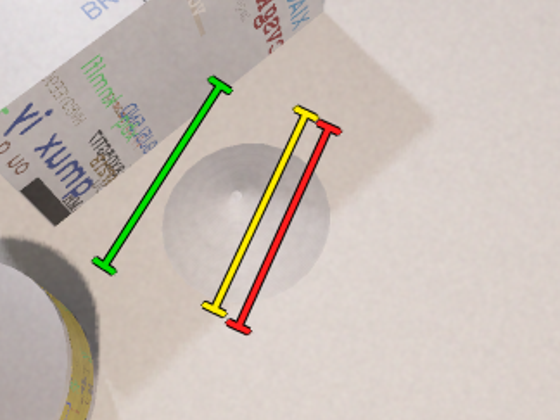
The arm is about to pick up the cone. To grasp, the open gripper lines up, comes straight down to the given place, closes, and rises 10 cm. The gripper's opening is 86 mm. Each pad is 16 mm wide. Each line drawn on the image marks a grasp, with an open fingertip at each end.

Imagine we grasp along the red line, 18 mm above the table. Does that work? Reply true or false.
false
